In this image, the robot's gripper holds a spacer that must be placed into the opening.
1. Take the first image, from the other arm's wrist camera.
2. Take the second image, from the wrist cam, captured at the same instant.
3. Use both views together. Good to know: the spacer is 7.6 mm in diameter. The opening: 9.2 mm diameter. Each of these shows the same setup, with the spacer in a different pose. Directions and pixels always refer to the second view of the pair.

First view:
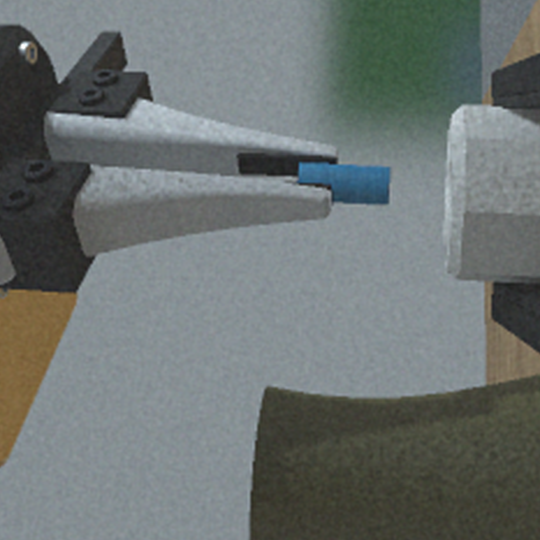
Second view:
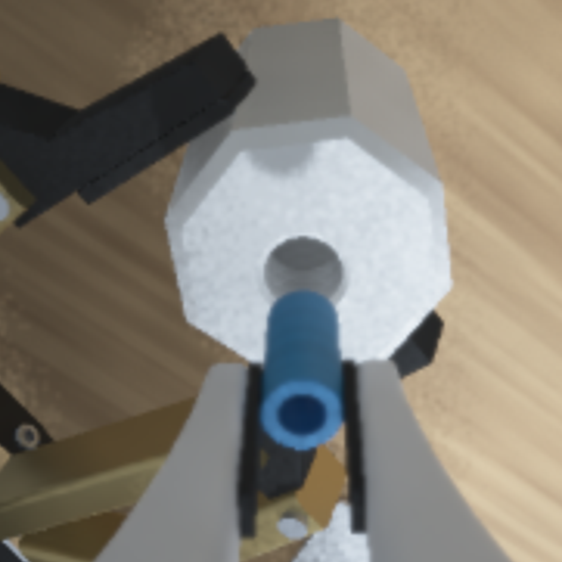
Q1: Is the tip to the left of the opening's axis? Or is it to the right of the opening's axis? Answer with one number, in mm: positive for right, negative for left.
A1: 0.0

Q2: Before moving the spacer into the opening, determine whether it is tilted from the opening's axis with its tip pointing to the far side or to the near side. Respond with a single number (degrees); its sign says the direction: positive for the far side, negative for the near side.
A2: 0

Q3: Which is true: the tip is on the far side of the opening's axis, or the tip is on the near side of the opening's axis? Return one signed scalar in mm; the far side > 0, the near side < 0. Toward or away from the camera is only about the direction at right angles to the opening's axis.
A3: 0.0

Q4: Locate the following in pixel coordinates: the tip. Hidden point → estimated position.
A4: (303, 322)

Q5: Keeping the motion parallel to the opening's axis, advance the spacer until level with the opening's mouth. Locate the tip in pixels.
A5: (303, 275)

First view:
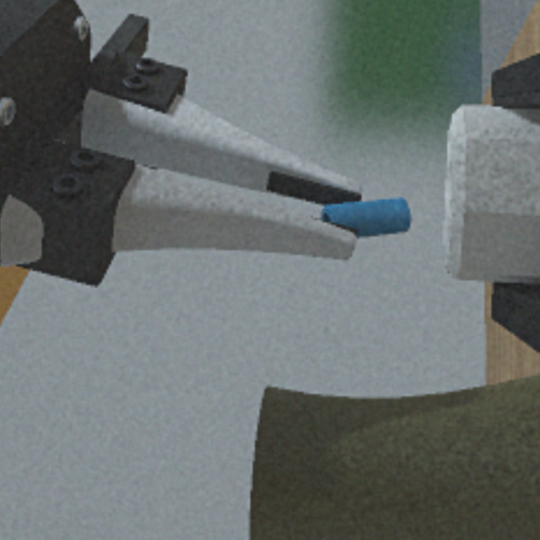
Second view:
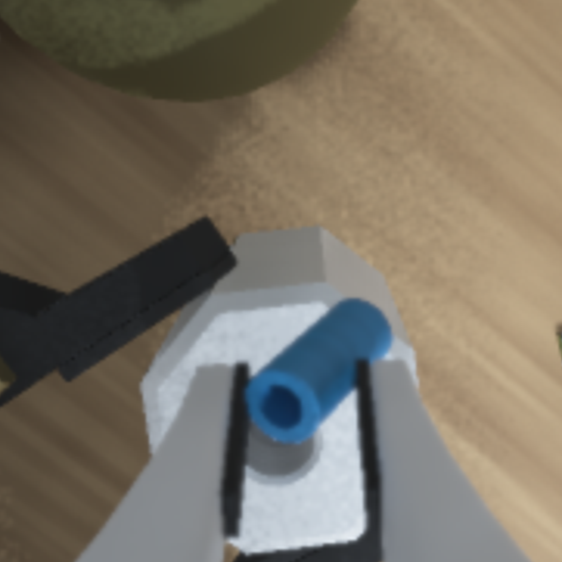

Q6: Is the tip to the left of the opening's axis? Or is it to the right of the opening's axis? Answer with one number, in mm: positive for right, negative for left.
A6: +9.4

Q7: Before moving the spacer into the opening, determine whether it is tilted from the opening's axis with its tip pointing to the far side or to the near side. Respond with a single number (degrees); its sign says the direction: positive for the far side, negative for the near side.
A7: -11

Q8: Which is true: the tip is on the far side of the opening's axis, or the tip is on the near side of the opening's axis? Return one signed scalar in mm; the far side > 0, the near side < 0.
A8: -14.8

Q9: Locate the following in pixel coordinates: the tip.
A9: (358, 331)

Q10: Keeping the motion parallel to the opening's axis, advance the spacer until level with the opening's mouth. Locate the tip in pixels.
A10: (355, 314)

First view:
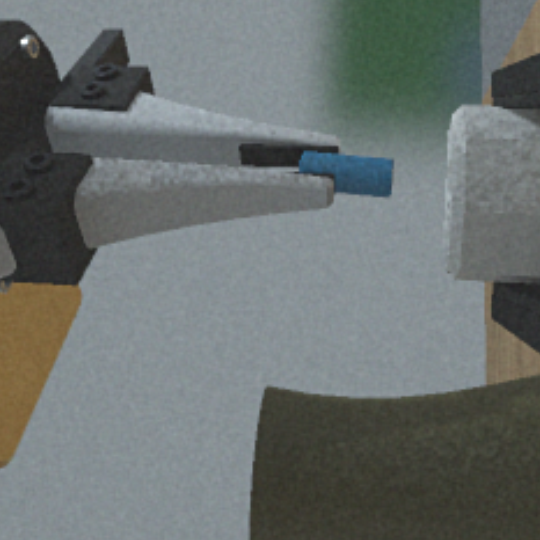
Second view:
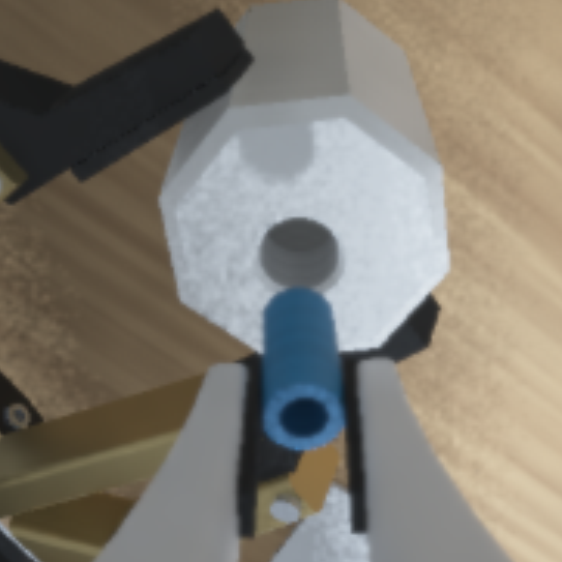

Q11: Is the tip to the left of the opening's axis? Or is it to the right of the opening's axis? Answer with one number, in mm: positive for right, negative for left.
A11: 0.0

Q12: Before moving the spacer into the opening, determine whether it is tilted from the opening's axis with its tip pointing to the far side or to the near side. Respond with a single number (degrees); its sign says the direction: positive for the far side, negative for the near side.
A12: -1

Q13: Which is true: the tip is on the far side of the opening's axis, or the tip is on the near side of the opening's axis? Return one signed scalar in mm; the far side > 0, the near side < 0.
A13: +2.0

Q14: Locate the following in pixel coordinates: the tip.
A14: (298, 319)

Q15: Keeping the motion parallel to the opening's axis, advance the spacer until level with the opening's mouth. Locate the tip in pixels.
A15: (298, 272)

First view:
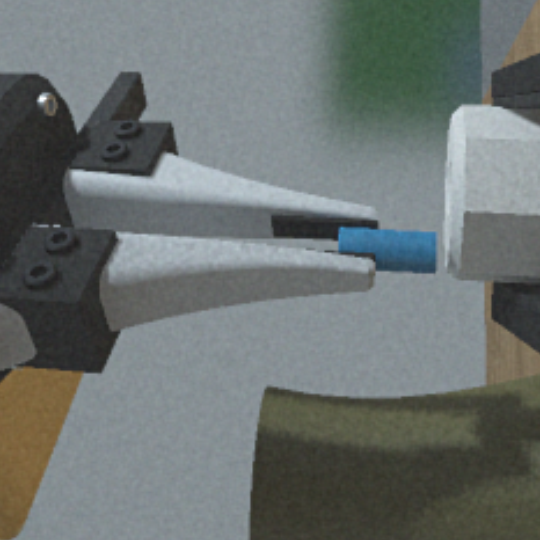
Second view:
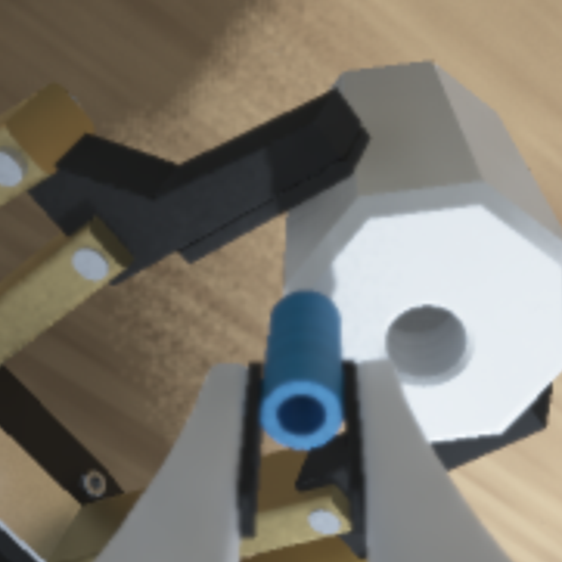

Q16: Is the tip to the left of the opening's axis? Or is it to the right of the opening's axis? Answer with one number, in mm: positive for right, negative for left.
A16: -12.7

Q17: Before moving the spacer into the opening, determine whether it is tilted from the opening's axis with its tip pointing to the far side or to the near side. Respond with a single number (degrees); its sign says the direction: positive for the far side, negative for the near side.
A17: 0

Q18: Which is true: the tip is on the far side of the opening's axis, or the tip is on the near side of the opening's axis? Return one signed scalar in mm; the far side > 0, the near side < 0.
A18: -5.7

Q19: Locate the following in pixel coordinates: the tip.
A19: (305, 322)

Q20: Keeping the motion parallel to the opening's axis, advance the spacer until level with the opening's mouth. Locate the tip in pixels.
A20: (305, 312)
